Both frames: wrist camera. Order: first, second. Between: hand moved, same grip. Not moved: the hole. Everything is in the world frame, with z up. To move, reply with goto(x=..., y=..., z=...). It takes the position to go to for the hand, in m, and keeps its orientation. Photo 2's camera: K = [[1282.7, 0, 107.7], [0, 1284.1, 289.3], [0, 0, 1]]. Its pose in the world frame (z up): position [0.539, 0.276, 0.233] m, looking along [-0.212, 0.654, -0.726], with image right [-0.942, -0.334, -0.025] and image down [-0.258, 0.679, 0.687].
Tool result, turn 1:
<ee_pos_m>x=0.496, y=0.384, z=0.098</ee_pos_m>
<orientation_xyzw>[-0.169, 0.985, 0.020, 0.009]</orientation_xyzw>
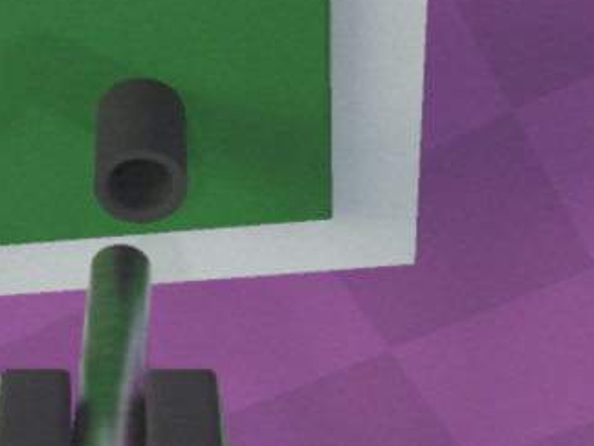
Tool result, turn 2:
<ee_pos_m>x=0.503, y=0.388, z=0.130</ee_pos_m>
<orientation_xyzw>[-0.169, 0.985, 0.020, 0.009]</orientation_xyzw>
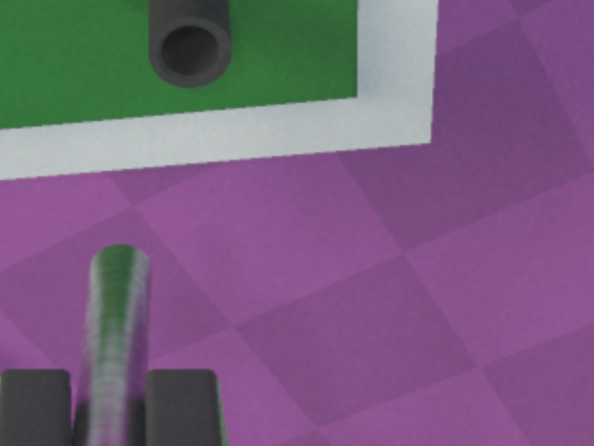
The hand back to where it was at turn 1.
goto(x=0.496, y=0.384, z=0.098)
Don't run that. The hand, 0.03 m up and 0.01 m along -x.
goto(x=0.493, y=0.388, z=0.160)
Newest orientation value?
[-0.169, 0.985, 0.020, 0.009]
